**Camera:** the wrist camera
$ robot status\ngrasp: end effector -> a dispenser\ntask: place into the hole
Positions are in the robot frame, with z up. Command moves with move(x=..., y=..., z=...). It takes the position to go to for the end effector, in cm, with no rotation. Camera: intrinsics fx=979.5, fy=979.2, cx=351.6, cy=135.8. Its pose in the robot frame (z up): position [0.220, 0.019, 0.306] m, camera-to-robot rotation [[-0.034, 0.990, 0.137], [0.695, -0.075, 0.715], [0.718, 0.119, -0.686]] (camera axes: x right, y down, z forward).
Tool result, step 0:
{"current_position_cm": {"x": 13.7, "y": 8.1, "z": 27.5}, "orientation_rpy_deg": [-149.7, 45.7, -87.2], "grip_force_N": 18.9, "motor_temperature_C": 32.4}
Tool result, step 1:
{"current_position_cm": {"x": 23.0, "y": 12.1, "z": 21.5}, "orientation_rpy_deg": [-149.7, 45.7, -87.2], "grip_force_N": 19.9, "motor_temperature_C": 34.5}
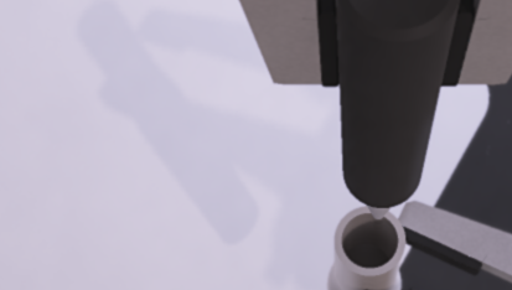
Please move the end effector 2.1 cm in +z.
move(x=23.0, y=12.1, z=23.6)
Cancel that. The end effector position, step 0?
{"x": 13.7, "y": 8.1, "z": 27.5}
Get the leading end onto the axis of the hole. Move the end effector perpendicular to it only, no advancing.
move(x=23.4, y=11.9, z=21.5)
